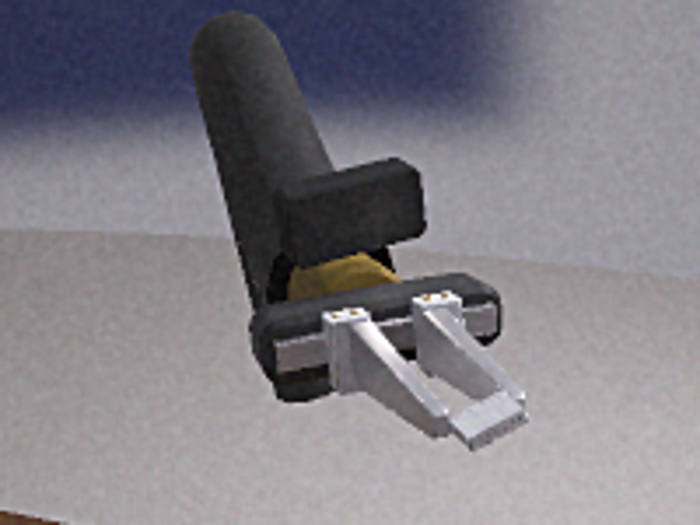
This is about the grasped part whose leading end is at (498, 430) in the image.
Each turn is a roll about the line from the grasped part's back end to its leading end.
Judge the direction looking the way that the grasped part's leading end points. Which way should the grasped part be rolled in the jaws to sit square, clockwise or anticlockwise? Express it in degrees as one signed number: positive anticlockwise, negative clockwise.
18
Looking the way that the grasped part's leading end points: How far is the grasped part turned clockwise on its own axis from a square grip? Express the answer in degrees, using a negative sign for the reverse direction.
18
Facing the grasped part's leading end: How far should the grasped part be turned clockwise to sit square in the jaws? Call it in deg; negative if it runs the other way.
18
